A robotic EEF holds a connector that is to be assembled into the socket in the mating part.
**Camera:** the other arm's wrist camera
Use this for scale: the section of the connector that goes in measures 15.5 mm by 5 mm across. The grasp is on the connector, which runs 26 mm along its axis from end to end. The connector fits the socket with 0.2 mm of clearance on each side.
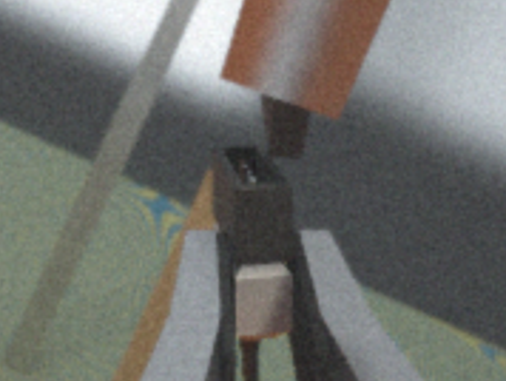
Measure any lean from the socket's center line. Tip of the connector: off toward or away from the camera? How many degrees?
Away, 19°
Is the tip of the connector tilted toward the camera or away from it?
away
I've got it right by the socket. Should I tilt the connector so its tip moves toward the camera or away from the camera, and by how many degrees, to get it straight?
Tip toward the camera, 19°
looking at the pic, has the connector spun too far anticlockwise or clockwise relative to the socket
clockwise
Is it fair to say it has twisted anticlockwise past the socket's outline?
No
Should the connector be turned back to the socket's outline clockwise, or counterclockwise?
counterclockwise
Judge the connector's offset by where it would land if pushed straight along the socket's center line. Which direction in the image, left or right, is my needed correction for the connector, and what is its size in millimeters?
Left, 5 mm
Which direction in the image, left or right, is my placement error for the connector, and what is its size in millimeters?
Right, 5 mm
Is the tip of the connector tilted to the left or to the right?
The tip is tilted to the left.
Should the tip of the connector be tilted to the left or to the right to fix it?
The tip should be tilted to the right.
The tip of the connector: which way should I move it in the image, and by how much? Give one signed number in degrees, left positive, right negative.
-6°
